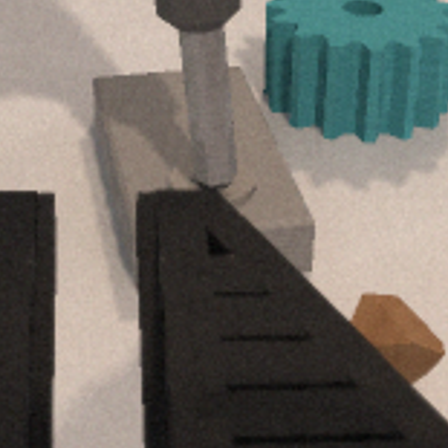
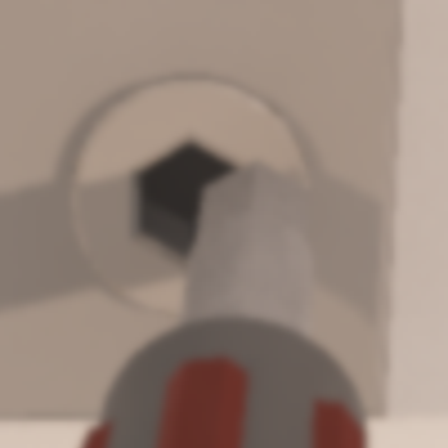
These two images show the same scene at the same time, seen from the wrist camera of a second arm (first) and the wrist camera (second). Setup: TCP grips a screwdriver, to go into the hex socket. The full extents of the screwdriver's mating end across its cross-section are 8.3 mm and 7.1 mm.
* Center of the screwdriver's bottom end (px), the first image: (216, 177)
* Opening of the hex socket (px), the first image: (212, 177)
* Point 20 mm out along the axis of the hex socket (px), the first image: (213, 85)
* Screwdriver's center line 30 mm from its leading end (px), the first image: (201, 31)
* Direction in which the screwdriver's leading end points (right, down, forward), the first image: [0.13, 0.84, 0.52]
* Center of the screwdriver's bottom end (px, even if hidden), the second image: (256, 215)
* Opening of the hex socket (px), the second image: (190, 203)
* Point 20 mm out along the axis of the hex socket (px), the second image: (190, 293)
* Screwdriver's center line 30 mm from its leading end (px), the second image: (237, 406)
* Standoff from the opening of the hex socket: 2.6 mm
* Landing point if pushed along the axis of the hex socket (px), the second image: (255, 204)
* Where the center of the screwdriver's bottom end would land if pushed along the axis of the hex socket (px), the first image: (216, 189)
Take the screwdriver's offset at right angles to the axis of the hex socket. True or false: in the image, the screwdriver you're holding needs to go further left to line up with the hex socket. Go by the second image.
True
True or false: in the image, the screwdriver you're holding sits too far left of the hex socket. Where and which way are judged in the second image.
False
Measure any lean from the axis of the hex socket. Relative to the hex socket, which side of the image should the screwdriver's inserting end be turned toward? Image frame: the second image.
Left
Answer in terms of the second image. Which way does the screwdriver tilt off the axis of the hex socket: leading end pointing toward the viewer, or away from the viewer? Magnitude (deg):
Toward, 5 degrees
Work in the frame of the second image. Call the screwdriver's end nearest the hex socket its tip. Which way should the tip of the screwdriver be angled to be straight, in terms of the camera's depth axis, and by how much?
Away from the camera, 5°
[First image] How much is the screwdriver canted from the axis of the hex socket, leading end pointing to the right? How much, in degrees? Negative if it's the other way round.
6
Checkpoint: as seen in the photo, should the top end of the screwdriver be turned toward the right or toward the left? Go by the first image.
right
